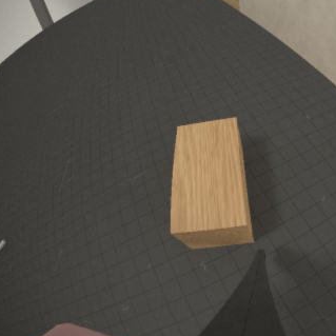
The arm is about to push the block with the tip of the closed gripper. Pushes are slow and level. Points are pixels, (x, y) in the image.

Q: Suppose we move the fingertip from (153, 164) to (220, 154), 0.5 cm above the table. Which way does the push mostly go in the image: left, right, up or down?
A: right

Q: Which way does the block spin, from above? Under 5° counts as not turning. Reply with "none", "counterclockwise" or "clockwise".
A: clockwise
